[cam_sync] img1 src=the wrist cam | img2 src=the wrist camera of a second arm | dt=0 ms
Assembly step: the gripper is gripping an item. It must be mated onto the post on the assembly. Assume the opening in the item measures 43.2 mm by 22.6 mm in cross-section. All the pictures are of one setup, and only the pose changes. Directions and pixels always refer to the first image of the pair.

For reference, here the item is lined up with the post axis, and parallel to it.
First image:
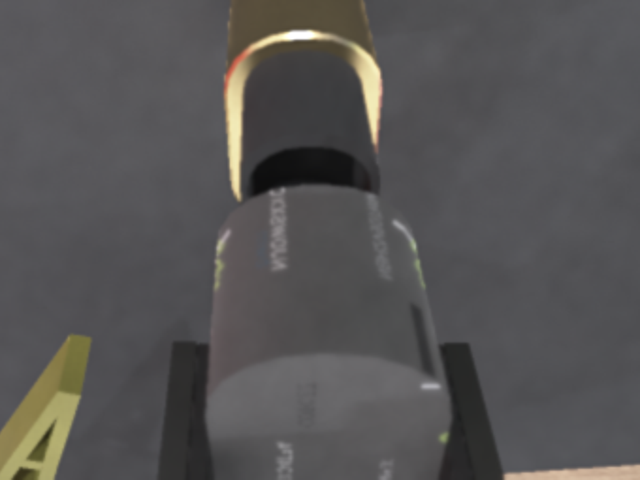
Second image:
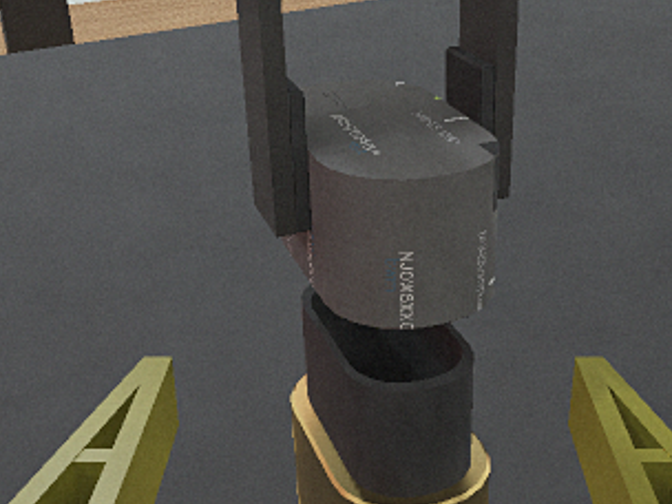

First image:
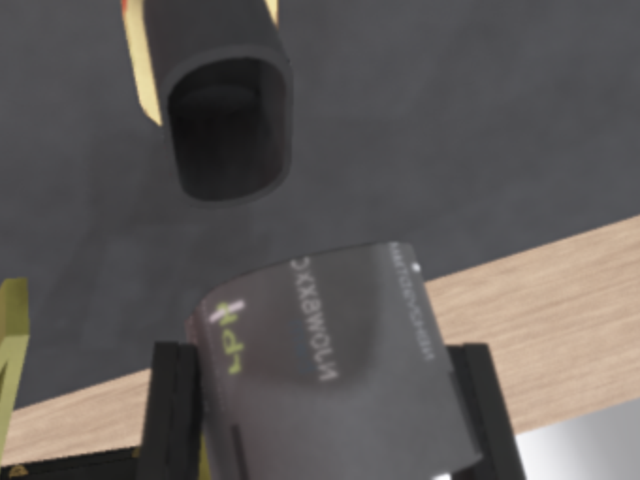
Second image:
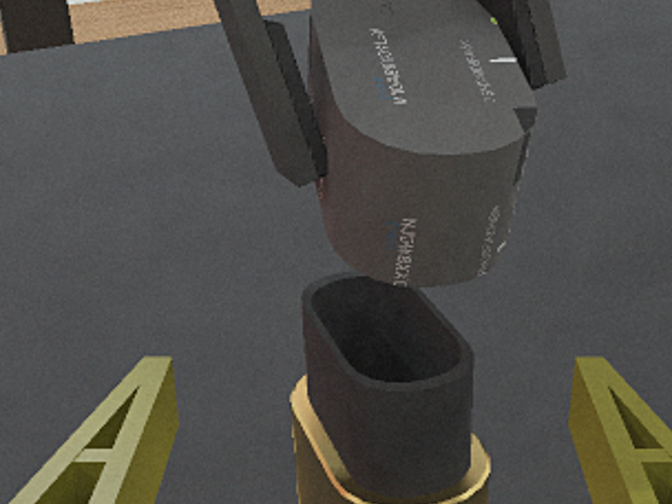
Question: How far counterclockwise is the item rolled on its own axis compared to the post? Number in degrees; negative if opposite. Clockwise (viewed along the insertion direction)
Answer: -9
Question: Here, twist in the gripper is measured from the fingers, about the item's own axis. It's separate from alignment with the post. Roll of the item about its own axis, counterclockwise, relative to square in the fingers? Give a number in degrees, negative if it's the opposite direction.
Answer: -15
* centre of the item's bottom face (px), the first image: (287, 289)
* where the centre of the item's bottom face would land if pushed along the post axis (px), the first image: (245, 142)
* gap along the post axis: 2.61 cm
